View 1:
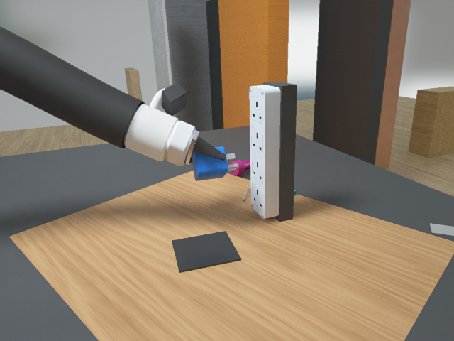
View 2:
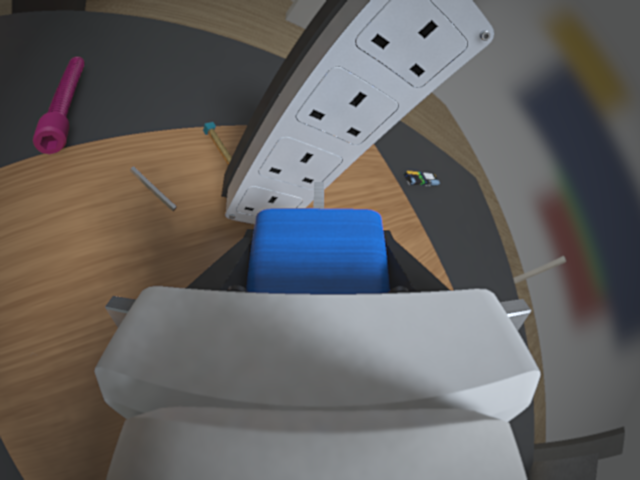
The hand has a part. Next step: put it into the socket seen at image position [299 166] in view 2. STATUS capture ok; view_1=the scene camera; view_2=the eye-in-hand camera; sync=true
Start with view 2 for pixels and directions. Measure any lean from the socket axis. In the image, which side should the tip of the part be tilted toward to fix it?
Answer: Left

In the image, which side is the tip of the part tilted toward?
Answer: Right

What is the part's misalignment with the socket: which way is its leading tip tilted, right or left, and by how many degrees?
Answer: Right, 5 degrees

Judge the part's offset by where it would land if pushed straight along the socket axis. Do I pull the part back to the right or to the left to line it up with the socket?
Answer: left

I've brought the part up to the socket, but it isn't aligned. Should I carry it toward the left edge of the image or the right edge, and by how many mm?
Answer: The left edge, 8 mm

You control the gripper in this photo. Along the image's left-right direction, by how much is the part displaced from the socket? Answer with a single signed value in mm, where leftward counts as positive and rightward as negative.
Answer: -8 mm

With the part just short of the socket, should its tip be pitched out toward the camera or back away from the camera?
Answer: Out toward the camera

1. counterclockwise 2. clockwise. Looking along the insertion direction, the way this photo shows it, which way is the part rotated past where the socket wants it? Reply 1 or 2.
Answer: 1

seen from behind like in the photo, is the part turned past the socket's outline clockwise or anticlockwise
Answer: anticlockwise

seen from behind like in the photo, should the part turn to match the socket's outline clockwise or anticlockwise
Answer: clockwise

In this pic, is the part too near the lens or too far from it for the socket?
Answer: Too near
